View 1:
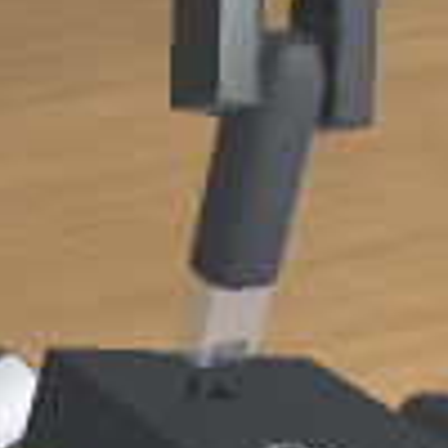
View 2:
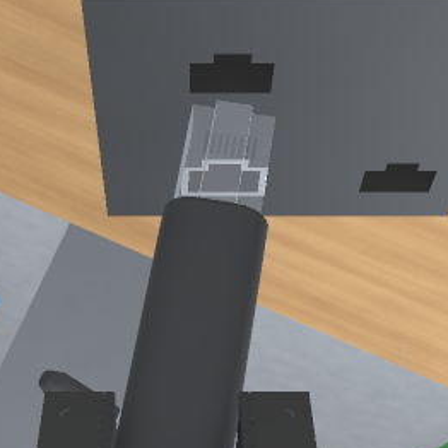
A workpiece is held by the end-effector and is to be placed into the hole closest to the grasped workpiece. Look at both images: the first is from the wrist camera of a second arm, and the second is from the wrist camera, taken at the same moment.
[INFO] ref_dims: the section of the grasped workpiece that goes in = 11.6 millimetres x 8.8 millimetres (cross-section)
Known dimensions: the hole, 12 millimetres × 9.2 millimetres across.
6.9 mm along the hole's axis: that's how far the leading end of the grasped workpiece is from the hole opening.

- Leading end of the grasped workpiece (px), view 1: (214, 353)
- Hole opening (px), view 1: (199, 389)
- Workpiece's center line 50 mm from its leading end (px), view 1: (279, 65)
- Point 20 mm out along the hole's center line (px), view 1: (232, 278)
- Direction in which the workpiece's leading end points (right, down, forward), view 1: [-0.17, 0.85, 0.50]
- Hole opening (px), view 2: (231, 78)
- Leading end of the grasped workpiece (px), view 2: (233, 120)
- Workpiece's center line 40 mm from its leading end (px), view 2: (182, 400)
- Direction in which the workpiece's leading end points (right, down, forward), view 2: [0.18, -0.88, 0.44]
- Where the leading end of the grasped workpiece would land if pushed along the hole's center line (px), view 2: (232, 81)
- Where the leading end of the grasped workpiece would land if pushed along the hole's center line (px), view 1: (202, 391)

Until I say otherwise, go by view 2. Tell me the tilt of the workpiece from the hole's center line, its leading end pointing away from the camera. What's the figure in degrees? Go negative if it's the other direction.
-5

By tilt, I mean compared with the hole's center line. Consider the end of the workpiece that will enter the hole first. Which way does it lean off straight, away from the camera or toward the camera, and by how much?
Toward the camera, 5°

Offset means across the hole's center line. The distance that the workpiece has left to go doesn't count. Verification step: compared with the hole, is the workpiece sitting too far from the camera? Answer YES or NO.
YES
